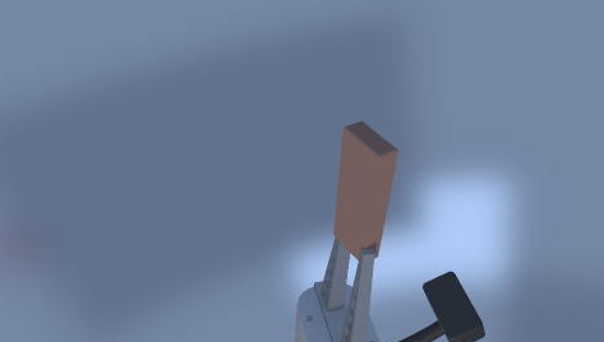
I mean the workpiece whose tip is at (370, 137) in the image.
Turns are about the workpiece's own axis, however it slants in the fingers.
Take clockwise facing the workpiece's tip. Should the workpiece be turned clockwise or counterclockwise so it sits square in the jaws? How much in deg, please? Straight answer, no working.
Clockwise, 19.1°

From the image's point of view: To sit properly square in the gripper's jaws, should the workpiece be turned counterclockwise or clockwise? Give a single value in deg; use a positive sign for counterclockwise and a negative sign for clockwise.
-19.1

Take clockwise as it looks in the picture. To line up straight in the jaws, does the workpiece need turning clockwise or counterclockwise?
Clockwise
